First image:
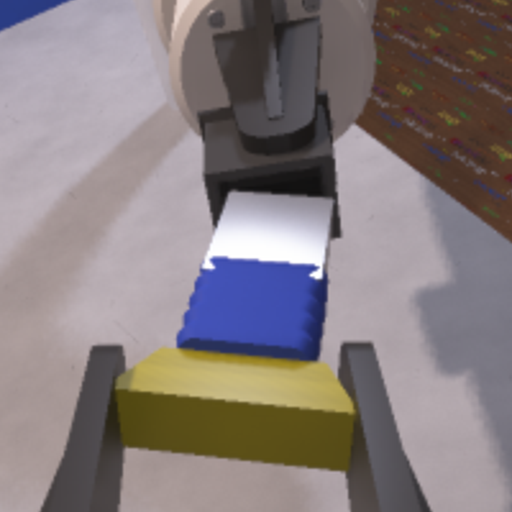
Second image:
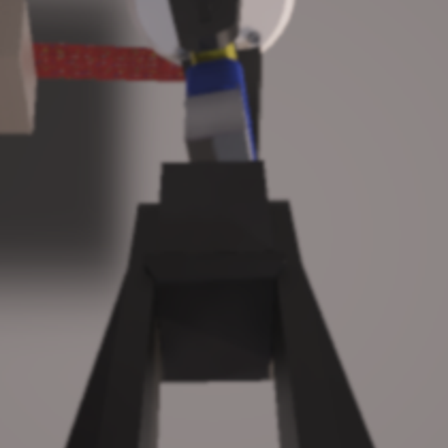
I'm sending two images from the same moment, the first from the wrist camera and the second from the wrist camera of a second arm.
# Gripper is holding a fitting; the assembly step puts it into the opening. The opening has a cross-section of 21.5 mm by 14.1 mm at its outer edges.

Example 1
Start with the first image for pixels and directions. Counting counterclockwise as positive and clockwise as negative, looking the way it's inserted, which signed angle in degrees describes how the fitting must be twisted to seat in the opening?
9°
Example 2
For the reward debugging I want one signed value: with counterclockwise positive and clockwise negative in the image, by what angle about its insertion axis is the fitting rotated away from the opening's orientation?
-9°
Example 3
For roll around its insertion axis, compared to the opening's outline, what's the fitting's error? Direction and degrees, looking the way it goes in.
Clockwise 9°
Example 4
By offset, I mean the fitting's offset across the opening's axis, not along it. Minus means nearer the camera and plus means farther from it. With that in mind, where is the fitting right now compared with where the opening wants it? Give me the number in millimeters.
-2.3 mm
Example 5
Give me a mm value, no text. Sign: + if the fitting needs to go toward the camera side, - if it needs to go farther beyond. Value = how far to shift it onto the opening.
-2.3
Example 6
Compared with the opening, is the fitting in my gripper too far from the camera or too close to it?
It's too close to the camera.
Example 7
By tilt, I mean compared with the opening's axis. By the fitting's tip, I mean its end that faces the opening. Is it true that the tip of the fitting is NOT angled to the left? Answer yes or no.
yes
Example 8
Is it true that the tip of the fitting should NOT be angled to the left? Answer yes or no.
no
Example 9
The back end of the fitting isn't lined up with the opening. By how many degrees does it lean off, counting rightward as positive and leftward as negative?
-10°
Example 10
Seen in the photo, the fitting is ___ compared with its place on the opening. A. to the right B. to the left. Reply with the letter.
A
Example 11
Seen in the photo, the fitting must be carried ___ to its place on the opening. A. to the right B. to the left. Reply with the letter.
B
